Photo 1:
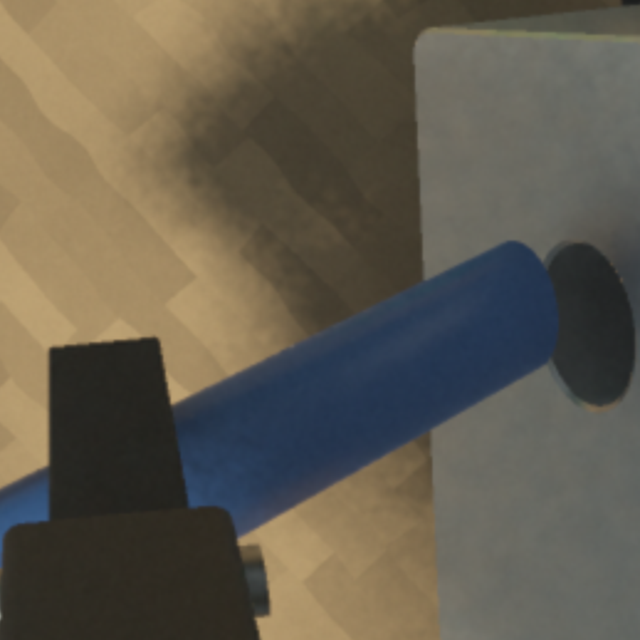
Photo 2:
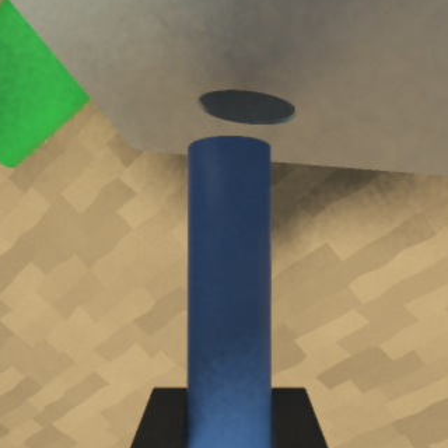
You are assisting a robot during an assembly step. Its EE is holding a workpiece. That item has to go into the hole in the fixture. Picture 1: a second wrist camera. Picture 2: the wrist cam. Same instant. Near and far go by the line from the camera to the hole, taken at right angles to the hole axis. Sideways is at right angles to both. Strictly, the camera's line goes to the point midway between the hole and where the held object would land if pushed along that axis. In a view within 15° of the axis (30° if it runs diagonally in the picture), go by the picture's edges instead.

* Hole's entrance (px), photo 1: (583, 325)
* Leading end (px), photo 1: (522, 304)
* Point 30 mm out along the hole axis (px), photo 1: (419, 373)
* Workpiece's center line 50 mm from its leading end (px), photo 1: (227, 460)
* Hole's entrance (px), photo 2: (246, 108)
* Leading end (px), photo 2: (229, 146)
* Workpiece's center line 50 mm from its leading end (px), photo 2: (229, 360)
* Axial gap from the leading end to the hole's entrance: 8 mm
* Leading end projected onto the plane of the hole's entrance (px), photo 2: (234, 114)
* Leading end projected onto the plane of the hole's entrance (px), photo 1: (561, 294)

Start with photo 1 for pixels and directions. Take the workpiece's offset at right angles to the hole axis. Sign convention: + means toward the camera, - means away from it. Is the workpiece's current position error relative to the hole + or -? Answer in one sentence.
The error is -.

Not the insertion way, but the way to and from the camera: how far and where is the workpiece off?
1 mm too far from the camera

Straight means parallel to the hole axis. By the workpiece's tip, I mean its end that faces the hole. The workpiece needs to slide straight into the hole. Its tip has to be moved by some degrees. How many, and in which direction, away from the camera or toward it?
5 degrees, away from the camera.

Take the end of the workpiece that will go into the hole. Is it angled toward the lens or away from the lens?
Toward the lens

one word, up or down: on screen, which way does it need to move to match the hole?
down

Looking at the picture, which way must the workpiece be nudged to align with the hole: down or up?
Down

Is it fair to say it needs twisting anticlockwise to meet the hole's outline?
Yes

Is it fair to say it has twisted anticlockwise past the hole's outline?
No

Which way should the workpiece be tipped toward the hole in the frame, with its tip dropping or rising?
dropping

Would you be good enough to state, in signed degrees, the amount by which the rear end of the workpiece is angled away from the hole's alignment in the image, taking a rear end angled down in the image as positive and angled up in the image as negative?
+9°

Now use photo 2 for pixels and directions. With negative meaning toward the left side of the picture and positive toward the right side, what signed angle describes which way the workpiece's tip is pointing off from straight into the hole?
-10°
